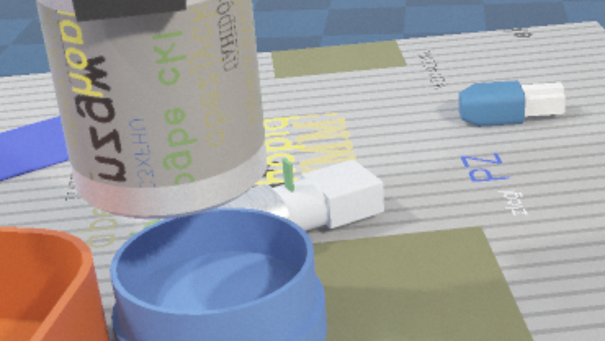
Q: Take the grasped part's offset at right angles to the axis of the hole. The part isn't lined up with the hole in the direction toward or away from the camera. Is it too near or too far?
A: Too far
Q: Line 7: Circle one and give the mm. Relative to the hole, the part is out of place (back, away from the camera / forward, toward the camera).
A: Back, away from the camera, 4.5 mm
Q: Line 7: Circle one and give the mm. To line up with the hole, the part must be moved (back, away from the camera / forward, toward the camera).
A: Forward, toward the camera, 4.5 mm
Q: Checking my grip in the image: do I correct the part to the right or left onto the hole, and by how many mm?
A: Right, 6.9 mm
